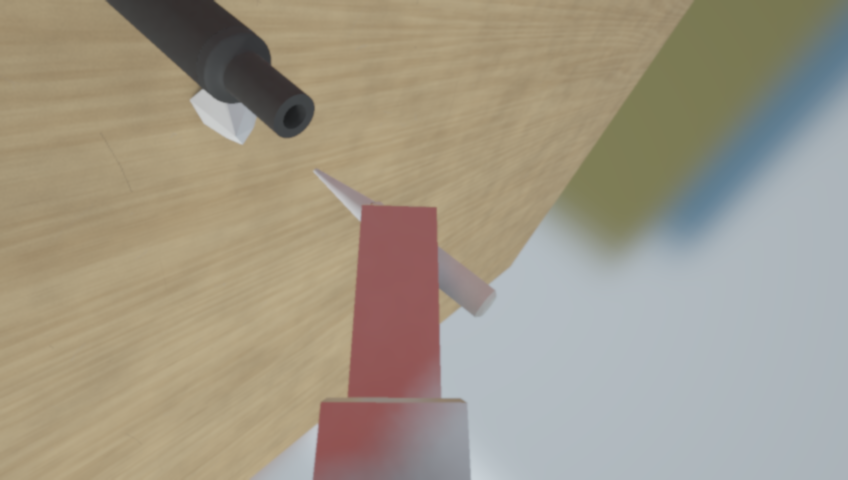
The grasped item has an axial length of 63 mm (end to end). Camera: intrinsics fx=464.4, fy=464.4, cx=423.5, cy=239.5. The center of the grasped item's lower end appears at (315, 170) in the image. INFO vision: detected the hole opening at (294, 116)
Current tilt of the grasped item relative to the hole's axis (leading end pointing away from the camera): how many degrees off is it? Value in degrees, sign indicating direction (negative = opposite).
0

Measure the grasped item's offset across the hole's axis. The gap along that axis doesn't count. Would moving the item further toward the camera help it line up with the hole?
Yes

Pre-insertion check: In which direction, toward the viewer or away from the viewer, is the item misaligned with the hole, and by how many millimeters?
Away from the viewer, 10 mm

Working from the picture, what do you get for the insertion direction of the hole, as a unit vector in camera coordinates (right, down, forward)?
[-0.72, -0.62, 0.31]

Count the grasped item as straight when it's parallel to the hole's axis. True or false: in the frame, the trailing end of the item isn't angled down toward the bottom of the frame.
True

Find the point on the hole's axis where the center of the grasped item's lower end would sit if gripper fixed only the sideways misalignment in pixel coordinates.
(316, 135)

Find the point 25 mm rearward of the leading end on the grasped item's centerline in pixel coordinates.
(377, 219)

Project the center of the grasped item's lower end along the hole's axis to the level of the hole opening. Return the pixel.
(295, 152)

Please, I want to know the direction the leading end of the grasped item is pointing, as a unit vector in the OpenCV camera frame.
[-0.75, -0.58, 0.31]
